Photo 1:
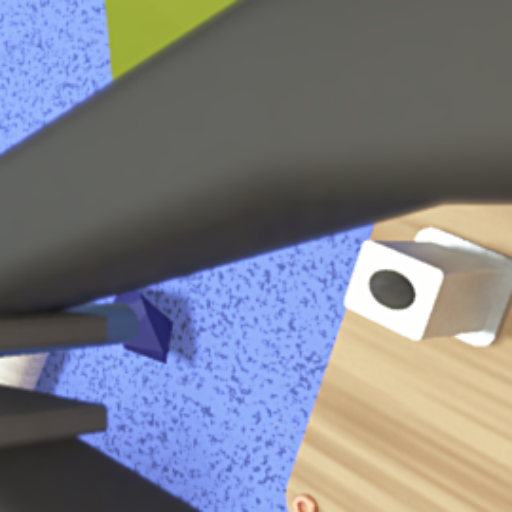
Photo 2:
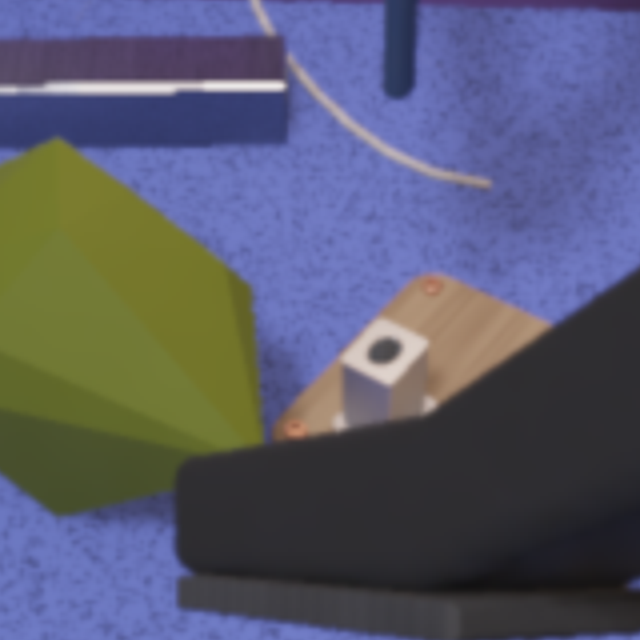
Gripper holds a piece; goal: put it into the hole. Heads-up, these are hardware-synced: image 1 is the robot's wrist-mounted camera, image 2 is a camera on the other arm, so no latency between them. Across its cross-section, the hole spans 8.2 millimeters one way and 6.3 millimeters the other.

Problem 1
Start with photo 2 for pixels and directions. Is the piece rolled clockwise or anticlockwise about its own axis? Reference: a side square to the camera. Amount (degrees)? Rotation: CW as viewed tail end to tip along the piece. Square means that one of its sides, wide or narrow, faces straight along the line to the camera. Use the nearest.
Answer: Unclear from this view: somewhere between 35 degrees clockwise and 1 degree clockwise. A closer look or another angle would help.
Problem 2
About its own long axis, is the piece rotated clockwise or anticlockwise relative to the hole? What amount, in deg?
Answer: 21 degrees anticlockwise
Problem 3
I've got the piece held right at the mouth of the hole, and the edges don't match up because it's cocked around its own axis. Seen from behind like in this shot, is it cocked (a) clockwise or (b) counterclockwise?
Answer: b
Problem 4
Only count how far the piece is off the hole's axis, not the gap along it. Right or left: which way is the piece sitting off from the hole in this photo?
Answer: right
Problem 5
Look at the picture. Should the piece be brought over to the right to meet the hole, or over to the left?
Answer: left
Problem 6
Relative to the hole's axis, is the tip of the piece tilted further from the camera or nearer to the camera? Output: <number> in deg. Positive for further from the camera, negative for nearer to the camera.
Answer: 0
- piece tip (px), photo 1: (117, 323)
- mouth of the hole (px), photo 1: (391, 289)
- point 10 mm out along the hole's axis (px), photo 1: (354, 291)
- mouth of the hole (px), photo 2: (384, 350)
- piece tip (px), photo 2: (398, 86)
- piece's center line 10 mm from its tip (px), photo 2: (400, 34)
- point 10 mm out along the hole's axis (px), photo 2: (384, 313)
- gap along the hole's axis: 61.9 mm
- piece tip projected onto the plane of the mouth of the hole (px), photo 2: (396, 350)
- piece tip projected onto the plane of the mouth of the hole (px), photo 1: (395, 303)
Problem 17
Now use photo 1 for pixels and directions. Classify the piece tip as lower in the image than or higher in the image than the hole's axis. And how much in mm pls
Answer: 2.3 mm lower
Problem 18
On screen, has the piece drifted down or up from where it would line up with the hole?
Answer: Down
